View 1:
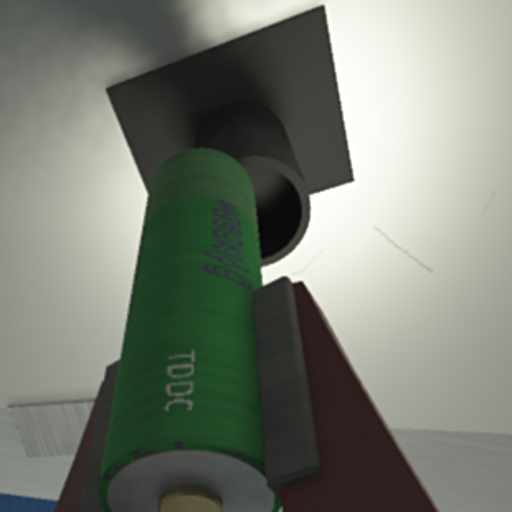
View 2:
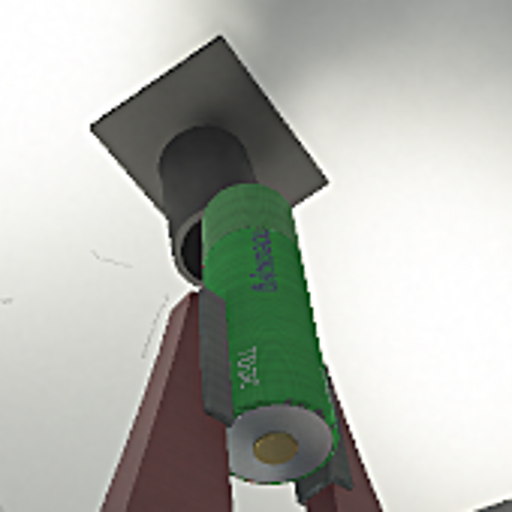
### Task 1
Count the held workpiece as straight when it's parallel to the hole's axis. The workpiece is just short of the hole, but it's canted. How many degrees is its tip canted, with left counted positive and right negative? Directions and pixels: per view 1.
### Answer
-2°

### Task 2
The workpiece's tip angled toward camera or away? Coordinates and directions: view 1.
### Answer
toward

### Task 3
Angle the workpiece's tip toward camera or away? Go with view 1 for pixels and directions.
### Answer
away

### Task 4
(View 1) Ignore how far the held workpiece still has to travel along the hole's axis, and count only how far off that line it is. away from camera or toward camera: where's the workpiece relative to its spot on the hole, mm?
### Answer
toward camera, 8.5 mm

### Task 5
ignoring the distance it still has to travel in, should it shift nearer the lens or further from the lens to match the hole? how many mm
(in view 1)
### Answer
further from the lens, 8.5 mm

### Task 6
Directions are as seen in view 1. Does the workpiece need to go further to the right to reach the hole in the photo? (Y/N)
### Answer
Y

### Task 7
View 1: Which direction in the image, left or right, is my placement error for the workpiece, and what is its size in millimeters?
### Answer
Left, 10.3 mm

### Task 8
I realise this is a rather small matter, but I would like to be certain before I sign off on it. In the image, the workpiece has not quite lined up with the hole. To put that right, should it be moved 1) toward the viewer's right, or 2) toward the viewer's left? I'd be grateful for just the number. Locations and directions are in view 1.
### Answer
1
